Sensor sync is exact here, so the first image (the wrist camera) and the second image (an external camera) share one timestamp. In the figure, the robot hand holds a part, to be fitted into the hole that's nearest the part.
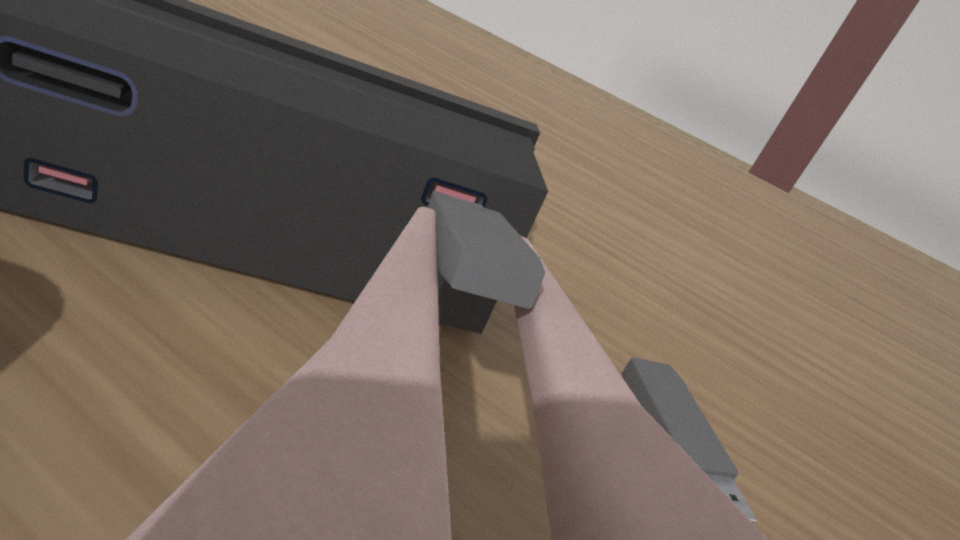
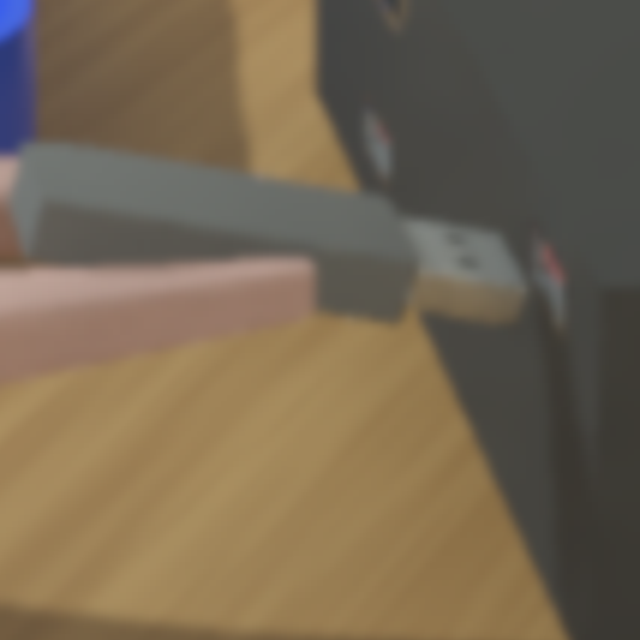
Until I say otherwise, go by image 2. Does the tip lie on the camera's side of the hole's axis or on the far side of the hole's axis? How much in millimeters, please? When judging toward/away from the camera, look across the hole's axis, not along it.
0.0 mm
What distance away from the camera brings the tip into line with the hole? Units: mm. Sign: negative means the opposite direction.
0.0
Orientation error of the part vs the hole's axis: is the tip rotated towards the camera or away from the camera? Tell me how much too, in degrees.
7.6° away
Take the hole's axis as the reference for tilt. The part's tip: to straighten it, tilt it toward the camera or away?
Toward, by 7.6°.
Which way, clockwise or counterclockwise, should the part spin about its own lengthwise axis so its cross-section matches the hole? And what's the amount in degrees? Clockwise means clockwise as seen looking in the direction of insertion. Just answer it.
0.0°
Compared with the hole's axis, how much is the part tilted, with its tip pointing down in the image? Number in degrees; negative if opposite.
12.6
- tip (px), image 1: [455, 206]
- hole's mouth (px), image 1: [454, 199]
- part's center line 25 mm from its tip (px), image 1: [472, 235]
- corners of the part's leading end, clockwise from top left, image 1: [432, 189], [482, 205], [476, 223], [426, 208]
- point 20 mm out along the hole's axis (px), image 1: [457, 241]
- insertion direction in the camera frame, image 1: [-0.06, -0.53, 0.85]
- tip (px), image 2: [508, 279]
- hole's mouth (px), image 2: [548, 277]
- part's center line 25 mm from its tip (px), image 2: [272, 240]
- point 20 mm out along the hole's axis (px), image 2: [352, 290]
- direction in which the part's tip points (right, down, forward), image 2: [0.97, 0.18, 0.17]
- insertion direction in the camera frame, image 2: [1.00, -0.06, 0.08]
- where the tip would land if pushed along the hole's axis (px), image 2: [548, 277]
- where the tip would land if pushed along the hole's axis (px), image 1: [454, 199]
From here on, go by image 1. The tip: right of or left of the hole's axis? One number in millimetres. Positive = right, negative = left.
0.0
